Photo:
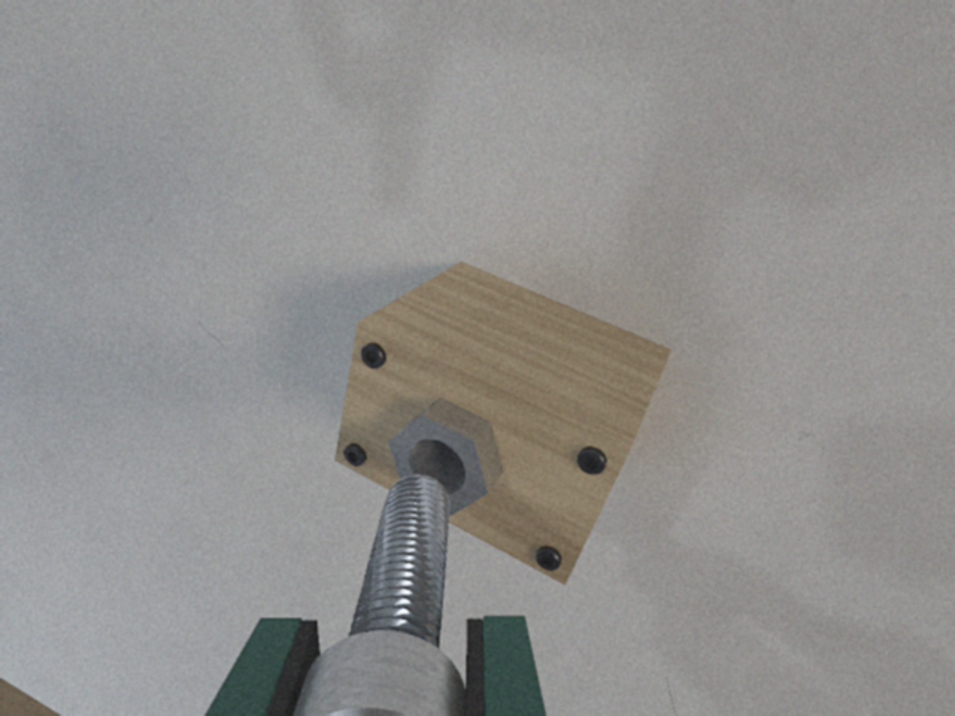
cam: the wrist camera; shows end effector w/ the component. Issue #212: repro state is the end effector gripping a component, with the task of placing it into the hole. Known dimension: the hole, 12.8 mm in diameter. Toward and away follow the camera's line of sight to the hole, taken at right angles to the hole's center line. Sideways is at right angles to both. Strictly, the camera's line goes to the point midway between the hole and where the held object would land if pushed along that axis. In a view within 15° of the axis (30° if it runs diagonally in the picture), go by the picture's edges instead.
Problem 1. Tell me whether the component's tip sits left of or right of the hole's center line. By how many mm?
1.7 mm right
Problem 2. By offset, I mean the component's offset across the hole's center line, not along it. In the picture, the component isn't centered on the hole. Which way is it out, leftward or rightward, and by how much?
Rightward, 1.7 mm
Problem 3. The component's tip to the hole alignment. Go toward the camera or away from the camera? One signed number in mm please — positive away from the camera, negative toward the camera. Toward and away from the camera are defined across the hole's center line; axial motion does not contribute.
1.7
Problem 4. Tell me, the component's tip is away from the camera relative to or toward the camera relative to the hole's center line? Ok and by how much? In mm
1.7 mm toward
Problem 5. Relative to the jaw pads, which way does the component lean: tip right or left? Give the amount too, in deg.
0 degrees
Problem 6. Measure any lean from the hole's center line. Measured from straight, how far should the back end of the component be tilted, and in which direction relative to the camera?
22°, away from the camera
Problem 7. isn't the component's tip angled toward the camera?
no
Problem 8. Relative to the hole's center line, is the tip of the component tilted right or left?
Left
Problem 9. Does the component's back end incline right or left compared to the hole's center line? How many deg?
15 degrees right
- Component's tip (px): [417, 502]
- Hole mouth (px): [436, 467]
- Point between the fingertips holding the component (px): [394, 649]
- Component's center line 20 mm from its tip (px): [406, 568]
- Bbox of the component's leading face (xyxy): [386, 473, 449, 529]
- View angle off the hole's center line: 44 degrees
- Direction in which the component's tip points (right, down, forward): [-0.01, -0.28, 0.96]
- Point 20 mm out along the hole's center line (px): [383, 527]
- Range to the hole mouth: 12.7 cm
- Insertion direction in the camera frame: [0.41, -0.38, 0.83]
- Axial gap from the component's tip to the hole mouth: 11.9 mm
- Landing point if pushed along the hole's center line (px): [447, 467]
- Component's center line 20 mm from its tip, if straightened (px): [355, 575]
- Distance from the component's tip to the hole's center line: 2.4 mm
